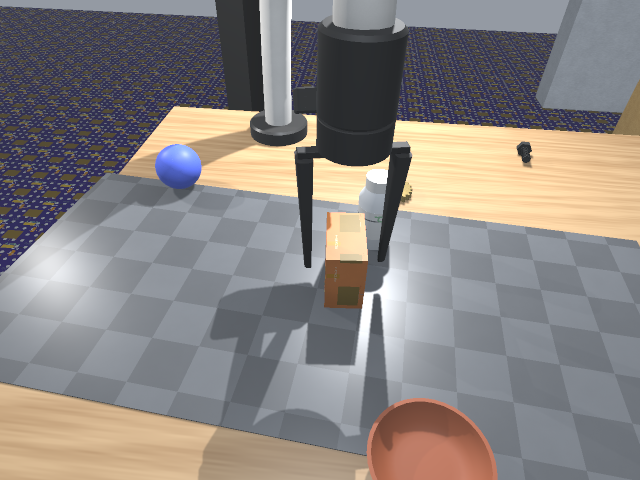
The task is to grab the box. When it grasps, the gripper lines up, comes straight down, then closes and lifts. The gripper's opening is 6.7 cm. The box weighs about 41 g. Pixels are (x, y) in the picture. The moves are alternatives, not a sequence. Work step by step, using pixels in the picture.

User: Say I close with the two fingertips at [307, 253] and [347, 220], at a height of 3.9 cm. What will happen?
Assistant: Way in: clear.
The fingers overlap it by 2.6 cm from their tips.
They meet a corner or a slope.
That's too steep for friction to hold.
Answer: It slips out as the fingers close.

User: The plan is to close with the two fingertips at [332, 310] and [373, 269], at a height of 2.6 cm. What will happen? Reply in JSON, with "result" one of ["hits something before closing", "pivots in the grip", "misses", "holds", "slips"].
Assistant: Way in: clear.
The fingers overlap it by 3.9 cm from their tips.
They meet a corner or a slope.
That's too steep for friction to hold.
Answer: {"result": "slips"}

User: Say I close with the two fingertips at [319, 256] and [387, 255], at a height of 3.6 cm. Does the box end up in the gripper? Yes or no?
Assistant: Way in: clear.
The fingers overlap it by 2.8 cm from their tips.
Width at the pads: 3.7 cm
Once gripped, the pads press on it head-on.
Weight: about 41 g
Center of mass: [344, 259], 0.2 cm horizontally from the middle of where it's gripped
The pads can hold that.
Answer: Yes

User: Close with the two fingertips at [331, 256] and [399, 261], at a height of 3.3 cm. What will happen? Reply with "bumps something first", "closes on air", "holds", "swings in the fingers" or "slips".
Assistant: Way in: a finger hits the box at [328, 234].
Answer: bumps something first

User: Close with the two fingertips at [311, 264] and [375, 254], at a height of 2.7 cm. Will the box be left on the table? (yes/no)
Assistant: Way in: clear.
The fingers overlap it by 3.8 cm from their tips.
Width at the pads: 3.9 cm
Once gripped, the pads press on it about 15° from head-on.
Weight: about 41 g
Center of mass: [344, 259], 0.6 cm horizontally from the middle of where it's gripped
The pads can hold that.
Answer: no

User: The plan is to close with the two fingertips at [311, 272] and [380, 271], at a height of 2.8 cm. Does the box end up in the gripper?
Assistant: Way in: clear.
The fingers overlap it by 3.7 cm from their tips.
Width at the pads: 3.7 cm
Once gripped, the pads press on it head-on.
Weight: about 41 g
Center of mass: [344, 259], 1.2 cm horizontally from the middle of where it's gripped
The pads can hold that.
Answer: Yes
